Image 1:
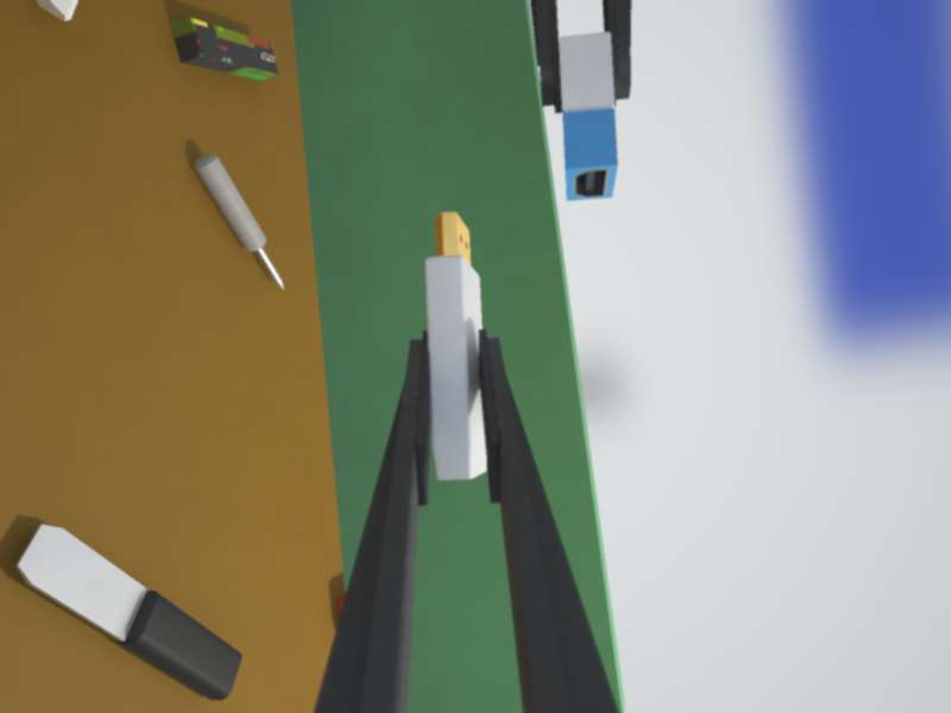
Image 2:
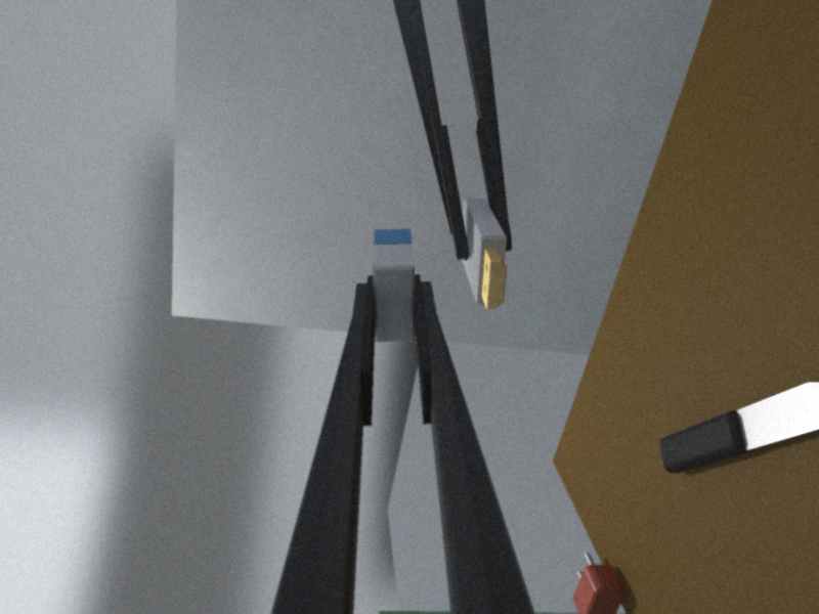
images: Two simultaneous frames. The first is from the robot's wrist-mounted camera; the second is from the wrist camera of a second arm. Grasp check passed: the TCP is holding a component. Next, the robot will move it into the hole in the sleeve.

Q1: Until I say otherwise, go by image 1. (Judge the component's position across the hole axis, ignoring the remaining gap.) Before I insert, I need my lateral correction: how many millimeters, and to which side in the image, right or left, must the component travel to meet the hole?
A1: 26.5 mm, right
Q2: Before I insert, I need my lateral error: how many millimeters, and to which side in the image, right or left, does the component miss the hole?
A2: 26.5 mm, left
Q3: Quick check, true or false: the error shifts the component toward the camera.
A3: False
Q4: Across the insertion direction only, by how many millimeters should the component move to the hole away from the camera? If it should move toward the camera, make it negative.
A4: -9.7 mm
